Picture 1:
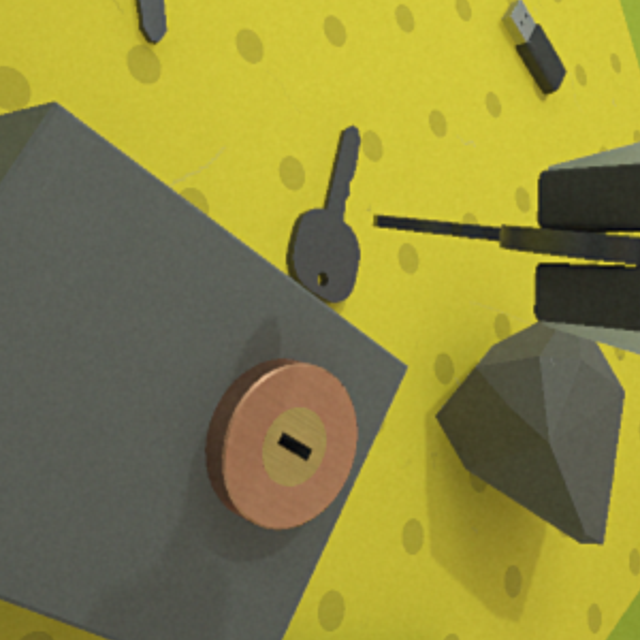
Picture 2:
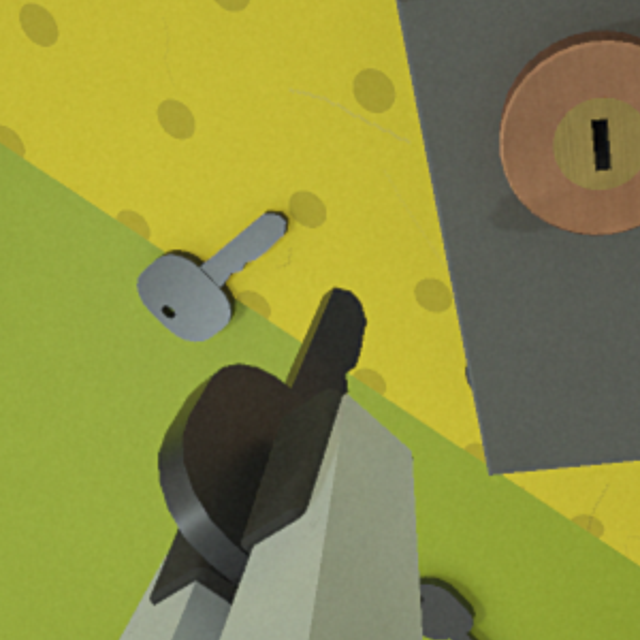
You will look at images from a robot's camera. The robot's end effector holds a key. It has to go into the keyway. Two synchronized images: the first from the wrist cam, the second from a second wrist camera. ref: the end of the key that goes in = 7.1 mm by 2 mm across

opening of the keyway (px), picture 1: [295, 446]
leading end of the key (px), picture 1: [377, 220]
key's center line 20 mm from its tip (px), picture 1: [475, 231]
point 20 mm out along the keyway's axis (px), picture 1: [374, 477]
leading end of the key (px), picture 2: [350, 300]
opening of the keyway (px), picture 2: [601, 145]
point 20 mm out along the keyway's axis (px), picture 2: [615, 205]
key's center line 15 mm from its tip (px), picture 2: [330, 353]
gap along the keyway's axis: 11 mm
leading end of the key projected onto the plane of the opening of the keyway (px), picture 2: [362, 263]
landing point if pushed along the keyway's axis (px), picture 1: [336, 219]
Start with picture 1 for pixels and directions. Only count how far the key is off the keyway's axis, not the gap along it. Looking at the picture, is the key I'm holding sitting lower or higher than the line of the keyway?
higher
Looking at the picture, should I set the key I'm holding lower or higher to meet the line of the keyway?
lower
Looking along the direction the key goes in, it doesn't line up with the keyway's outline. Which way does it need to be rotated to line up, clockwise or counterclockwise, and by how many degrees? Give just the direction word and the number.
clockwise 29.9
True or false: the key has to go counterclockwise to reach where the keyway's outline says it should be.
False.
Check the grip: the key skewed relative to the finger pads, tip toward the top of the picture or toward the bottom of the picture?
up
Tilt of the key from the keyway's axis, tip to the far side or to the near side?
near side
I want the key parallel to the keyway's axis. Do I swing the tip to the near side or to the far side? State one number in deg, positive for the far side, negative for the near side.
+3.7
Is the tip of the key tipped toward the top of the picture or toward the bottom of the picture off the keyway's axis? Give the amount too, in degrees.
2.6 degrees up
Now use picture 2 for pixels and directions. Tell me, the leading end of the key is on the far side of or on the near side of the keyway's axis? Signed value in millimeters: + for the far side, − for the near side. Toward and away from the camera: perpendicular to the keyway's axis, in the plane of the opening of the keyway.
+22
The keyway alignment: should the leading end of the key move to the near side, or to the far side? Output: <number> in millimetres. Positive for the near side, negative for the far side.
+22
